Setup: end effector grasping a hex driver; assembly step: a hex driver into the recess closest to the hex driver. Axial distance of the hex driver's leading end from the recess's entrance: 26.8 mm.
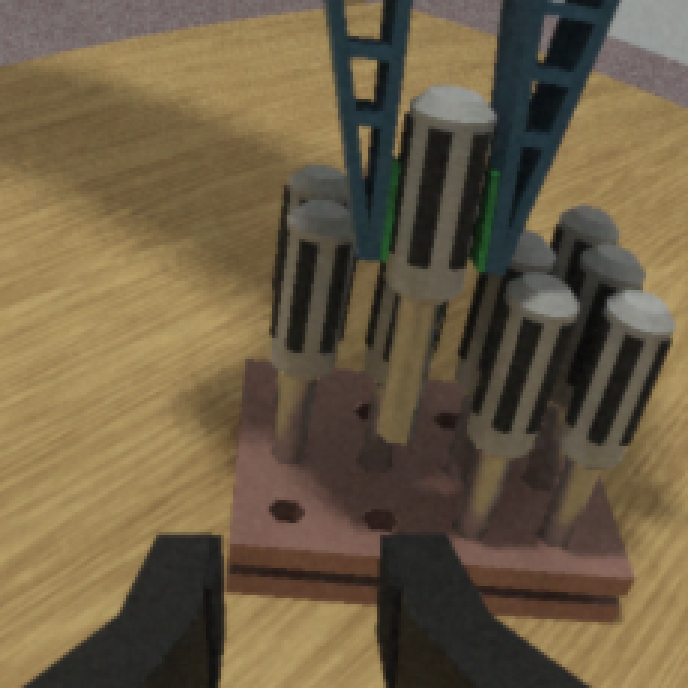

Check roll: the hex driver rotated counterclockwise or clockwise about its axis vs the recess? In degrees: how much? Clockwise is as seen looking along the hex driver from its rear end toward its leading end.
Can't tell exactly from this view: probably between 7 degrees clockwise and 23 degrees counterclockwise. I'd look again from closer, or from another side.
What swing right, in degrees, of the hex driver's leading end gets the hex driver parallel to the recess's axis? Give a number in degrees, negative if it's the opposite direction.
-2
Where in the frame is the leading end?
(395, 434)
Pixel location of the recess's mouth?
(379, 519)
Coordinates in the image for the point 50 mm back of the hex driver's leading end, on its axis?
(431, 233)
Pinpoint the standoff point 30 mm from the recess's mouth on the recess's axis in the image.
(403, 421)
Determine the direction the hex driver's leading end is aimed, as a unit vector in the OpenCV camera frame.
[-0.08, 0.73, 0.68]
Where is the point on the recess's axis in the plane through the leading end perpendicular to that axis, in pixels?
(401, 432)
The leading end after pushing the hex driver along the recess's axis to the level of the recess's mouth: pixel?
(374, 521)
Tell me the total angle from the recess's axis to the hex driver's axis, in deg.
2 degrees
